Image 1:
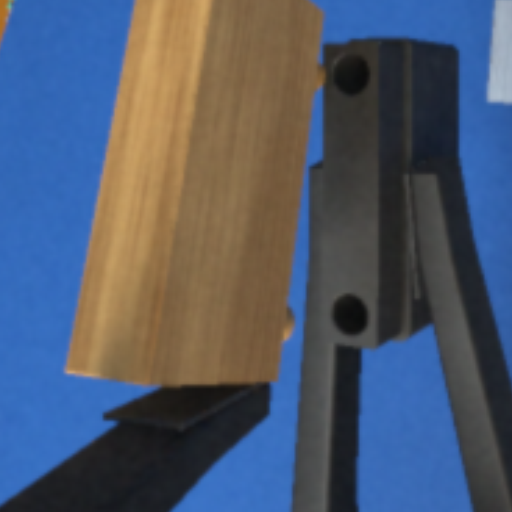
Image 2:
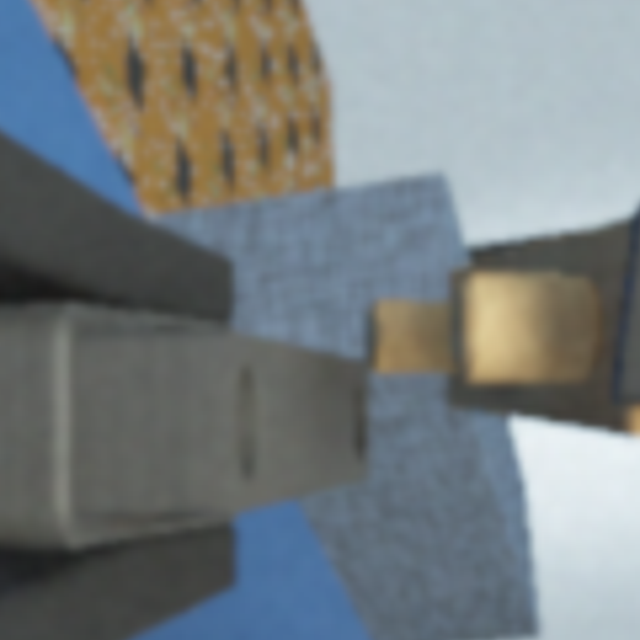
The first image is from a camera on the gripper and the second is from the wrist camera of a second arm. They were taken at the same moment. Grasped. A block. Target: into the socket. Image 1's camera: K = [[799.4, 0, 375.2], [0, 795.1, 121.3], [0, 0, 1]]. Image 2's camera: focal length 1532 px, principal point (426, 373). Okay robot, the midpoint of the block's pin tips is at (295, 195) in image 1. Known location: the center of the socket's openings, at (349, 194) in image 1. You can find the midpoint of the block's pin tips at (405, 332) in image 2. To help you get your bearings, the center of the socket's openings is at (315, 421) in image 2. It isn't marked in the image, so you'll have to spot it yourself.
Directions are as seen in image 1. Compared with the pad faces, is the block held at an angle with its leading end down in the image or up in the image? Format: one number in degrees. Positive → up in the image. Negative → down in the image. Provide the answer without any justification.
-12
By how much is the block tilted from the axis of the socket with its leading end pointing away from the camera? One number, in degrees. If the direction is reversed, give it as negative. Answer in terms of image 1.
+5
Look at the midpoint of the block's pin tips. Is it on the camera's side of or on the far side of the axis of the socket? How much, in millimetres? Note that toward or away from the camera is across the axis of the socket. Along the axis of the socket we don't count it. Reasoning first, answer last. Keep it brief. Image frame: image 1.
Image 1: leading end at (295, 195), socket at (349, 194)
Image 2: leading end at (405, 332), socket at (315, 421)
Let g be the gap along the axis, d the offset away from image 1's camera, and s the offset downward in image 1
s ≈ -1.9 mm
In image 1 it looks 9.5 mm out along the axis: 0.5 g + 0.87 d + 0.01 s = 9.5
In image 2 it looks 7.3 mm out along the axis: 0.98 g - 0.05 d - 0.19 s = 7.3
Solving: g = 7.4 mm, d = 6.7 mm
So: 6.7 mm to the far side
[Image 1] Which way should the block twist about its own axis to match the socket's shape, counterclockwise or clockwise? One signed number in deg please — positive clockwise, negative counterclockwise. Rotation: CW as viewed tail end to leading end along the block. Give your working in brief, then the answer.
Across its leading end, its midline runs from (276, 342) to (312, 61)
Matched to the socket, that would run from (271, 341) to (317, 61)
So it's rolled about 2° counterclockwise
So: +2
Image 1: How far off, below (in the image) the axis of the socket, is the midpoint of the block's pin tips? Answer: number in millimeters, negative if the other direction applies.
-1.9
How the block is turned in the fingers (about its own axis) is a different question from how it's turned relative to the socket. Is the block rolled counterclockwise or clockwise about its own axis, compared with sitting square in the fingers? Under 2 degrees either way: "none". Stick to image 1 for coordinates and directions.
none
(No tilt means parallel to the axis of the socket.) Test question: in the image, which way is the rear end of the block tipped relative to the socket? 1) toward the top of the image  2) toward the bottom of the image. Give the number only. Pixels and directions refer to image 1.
1
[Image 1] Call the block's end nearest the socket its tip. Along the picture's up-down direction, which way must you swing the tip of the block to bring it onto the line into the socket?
Upward
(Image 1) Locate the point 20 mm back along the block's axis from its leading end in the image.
(229, 172)
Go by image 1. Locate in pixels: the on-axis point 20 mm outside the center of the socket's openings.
(288, 208)
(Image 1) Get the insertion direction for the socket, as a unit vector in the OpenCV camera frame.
[0.46, -0.03, 0.89]
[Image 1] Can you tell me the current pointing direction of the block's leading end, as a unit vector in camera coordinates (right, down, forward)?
[0.42, 0.26, 0.87]
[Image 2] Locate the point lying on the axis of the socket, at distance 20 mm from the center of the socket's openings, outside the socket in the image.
(564, 417)
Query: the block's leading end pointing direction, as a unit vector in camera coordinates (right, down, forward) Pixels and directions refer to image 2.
[-0.99, -0.01, -0.17]
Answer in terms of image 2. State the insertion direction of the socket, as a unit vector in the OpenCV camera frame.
[-0.99, 0.02, 0.12]
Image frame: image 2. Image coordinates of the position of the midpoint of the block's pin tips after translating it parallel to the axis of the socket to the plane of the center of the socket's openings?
(315, 334)
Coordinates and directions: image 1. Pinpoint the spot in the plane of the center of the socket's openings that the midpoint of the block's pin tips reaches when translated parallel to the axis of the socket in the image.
(317, 191)
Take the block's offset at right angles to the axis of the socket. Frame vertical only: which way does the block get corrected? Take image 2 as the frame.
Toward the bottom
